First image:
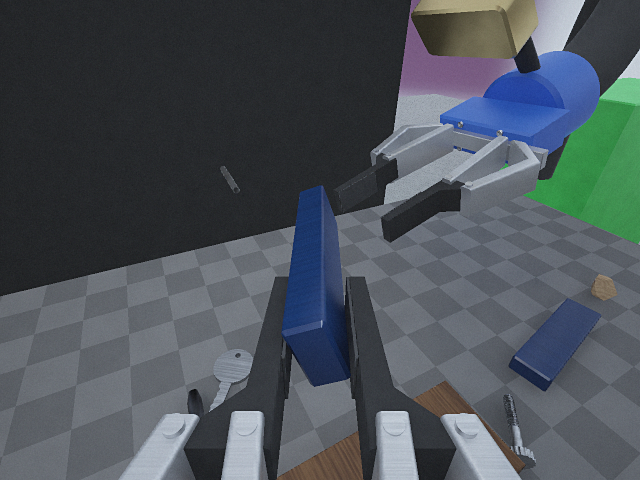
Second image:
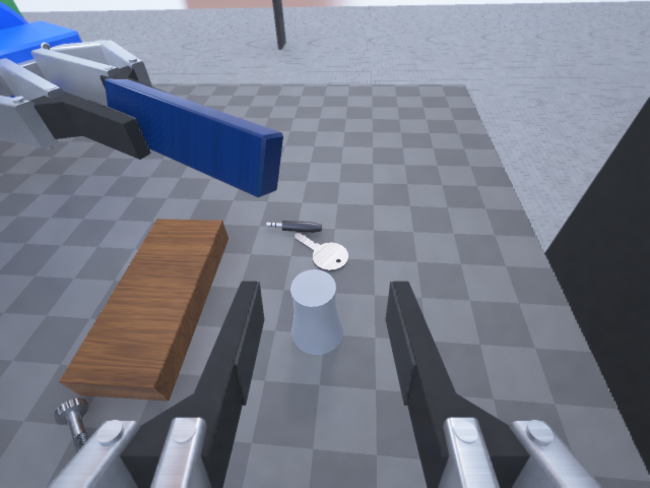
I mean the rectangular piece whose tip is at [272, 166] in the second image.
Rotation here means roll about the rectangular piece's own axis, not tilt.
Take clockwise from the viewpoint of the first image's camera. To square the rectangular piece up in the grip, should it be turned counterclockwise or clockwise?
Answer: Clockwise

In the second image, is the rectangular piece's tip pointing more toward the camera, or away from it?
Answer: Toward

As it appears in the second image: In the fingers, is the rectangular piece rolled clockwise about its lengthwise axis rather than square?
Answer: Yes

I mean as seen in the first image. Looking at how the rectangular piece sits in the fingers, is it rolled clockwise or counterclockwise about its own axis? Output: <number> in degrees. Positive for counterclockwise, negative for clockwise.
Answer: 19
